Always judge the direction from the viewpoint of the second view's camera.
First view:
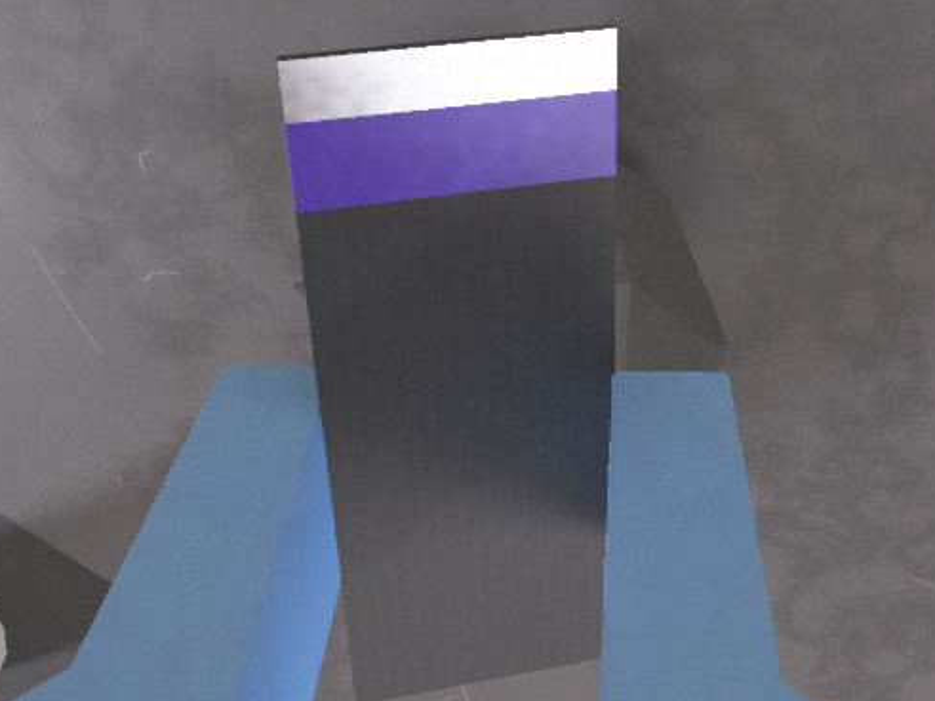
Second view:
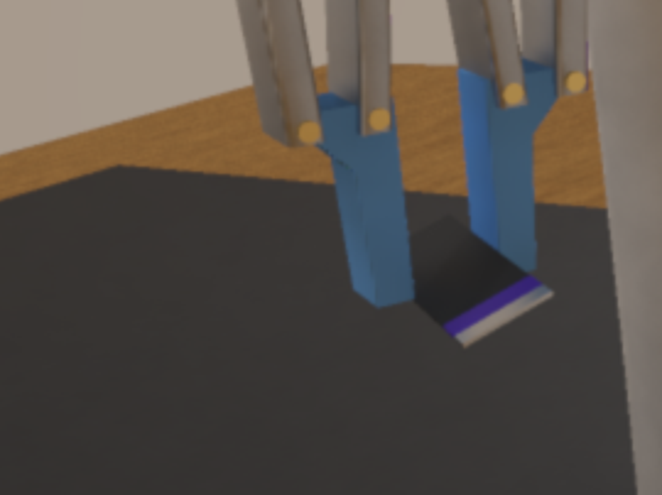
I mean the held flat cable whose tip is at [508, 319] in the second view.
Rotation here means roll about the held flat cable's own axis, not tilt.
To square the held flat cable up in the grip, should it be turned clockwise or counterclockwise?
clockwise
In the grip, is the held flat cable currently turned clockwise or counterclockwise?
counterclockwise
